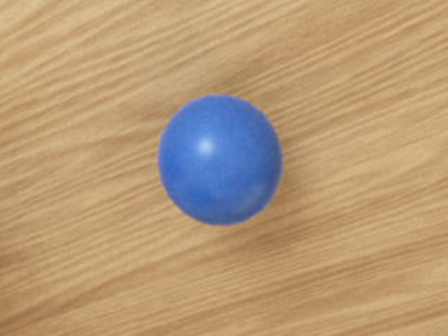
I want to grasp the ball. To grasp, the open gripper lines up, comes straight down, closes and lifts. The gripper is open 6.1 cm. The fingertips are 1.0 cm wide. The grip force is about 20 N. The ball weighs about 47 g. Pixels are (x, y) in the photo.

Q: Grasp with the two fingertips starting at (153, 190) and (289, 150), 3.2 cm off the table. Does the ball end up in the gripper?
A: Yes.
